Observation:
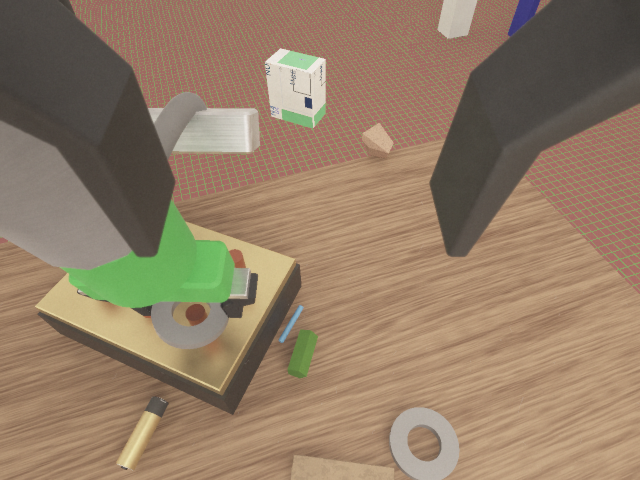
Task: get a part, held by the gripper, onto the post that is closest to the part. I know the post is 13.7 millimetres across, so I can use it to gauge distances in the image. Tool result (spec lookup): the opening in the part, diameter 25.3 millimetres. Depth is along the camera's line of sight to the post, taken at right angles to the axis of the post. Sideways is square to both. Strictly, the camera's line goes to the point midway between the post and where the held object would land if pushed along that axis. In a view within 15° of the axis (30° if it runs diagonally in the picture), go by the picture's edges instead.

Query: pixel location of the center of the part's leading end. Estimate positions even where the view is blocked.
(192, 314)
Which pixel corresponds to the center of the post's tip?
(195, 312)
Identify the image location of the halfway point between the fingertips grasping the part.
(192, 310)
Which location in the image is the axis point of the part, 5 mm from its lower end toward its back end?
(191, 311)
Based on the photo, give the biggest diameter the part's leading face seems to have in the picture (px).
78 px
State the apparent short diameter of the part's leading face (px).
65 px
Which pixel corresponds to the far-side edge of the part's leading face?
(177, 286)
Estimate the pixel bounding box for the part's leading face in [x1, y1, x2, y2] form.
[153, 283, 229, 349]
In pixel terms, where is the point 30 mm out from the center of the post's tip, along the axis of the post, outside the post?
(183, 289)
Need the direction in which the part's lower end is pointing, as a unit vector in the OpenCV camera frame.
[-0.16, 0.60, 0.79]
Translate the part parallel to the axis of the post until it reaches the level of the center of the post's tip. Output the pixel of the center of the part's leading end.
(193, 317)
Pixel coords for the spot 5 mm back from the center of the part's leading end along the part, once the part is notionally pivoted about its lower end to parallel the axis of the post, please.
(190, 310)
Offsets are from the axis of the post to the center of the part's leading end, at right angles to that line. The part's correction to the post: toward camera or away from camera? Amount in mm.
Away from camera, 3 mm.
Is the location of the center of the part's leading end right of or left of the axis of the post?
left
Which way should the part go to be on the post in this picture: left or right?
right
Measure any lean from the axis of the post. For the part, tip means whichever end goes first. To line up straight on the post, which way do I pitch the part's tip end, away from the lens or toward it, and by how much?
Toward the lens, 6°
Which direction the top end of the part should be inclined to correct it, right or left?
It should be inclined to the left.
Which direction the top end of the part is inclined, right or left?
It is inclined to the right.
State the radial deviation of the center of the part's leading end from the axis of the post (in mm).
4 mm
